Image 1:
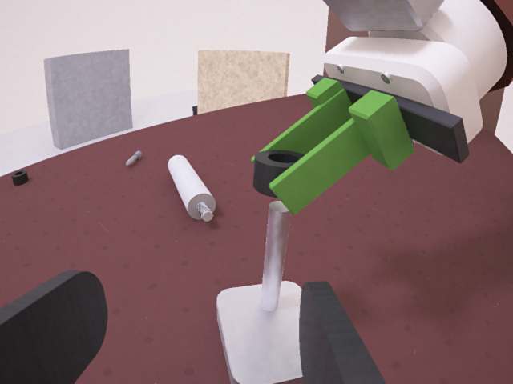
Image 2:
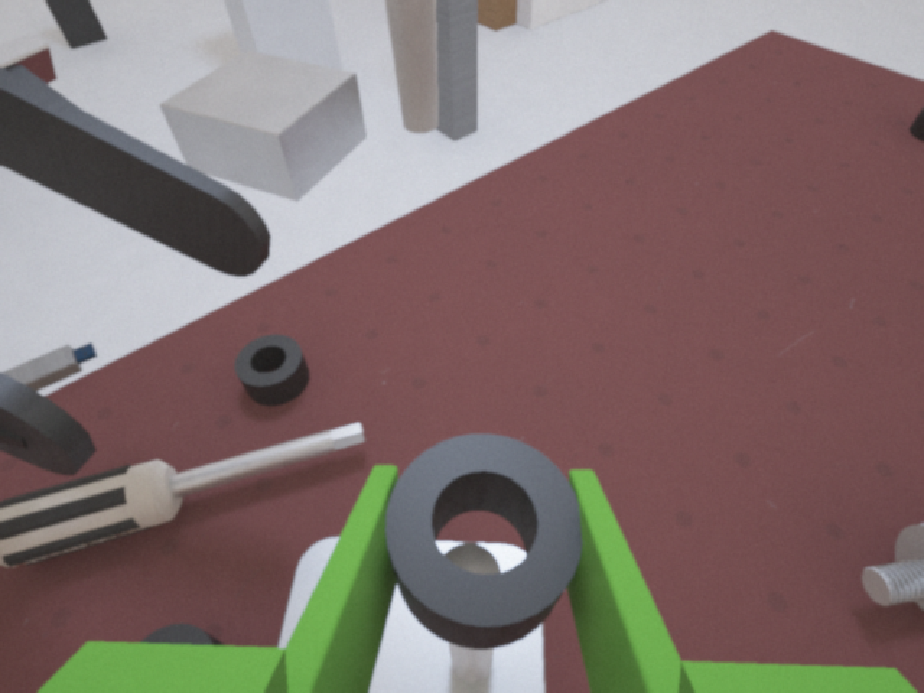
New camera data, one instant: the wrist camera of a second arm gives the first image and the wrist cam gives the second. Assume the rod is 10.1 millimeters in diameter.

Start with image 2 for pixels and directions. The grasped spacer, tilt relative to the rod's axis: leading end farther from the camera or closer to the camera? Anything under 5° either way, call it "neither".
neither
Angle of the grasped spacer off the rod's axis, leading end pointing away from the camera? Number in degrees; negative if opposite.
1
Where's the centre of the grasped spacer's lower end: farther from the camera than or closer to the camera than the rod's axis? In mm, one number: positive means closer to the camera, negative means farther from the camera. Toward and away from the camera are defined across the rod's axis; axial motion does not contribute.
-0.1
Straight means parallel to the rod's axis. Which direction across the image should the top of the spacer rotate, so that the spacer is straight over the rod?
Left
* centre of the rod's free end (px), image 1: [280, 206]
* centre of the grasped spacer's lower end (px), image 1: [280, 186]
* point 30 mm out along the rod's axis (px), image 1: [287, 140]
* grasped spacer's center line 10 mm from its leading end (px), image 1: [282, 165]
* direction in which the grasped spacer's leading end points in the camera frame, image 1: [-0.05, 0.91, 0.41]
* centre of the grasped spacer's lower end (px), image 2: [479, 555]
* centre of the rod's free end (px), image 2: [468, 575]
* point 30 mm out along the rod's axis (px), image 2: [464, 489]
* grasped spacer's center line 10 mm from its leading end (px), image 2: [483, 528]
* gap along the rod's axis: 8.7 mm
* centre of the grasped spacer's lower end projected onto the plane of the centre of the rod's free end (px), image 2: [479, 574]
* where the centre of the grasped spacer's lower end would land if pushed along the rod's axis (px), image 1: [278, 204]
